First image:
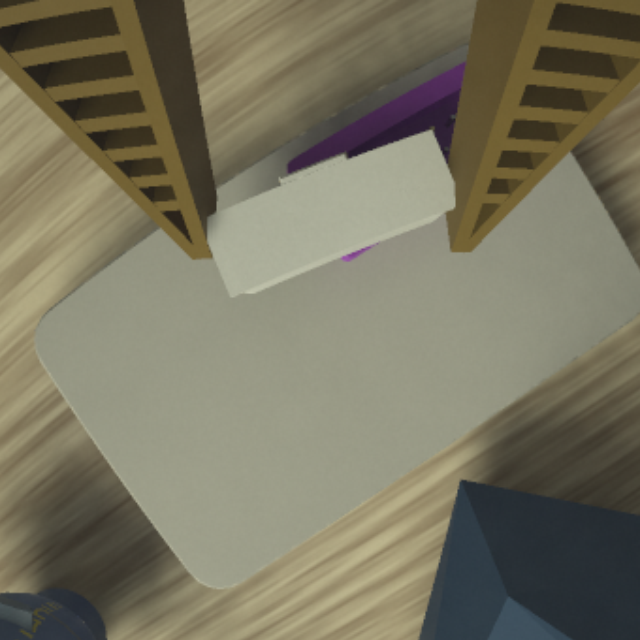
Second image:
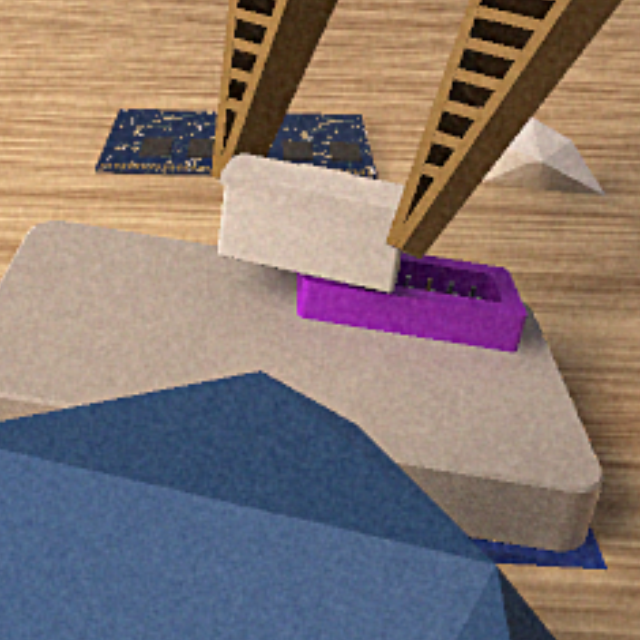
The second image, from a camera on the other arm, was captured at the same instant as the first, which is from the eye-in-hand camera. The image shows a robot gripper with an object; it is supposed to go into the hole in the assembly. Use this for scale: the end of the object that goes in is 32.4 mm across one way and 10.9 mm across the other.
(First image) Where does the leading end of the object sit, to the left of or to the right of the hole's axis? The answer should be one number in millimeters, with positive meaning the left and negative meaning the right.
15
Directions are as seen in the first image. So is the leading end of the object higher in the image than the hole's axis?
No
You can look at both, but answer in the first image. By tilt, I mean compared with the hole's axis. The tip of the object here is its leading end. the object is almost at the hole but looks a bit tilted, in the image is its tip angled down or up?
its tip is angled up.
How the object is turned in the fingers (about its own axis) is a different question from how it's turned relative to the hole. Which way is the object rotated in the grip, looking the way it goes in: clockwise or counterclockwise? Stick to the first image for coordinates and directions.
counterclockwise
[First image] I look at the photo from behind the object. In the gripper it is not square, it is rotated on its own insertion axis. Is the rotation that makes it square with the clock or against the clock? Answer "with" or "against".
with
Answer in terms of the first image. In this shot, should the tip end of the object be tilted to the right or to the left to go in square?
It should be tilted to the left.
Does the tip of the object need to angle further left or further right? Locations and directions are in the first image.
Further left
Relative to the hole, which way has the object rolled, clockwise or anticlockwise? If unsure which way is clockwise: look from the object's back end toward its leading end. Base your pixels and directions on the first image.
Clockwise
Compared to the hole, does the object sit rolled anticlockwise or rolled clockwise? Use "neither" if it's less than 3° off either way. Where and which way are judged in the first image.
Clockwise
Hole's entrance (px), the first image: [420, 148]
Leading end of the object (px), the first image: [330, 224]
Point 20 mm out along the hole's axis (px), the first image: [445, 110]
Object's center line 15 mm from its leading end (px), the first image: [331, 210]
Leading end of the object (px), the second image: [308, 261]
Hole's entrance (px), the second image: [410, 274]
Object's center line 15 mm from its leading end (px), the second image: [319, 186]
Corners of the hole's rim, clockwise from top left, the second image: [323, 246], [492, 274], [503, 303], [324, 274]
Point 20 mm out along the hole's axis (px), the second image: [432, 175]
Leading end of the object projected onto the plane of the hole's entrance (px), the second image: [307, 265]
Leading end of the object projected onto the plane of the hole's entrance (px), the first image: [330, 225]
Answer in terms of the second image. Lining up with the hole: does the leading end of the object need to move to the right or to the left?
Right
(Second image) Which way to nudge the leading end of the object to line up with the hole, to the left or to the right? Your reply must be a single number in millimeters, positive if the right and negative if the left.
19
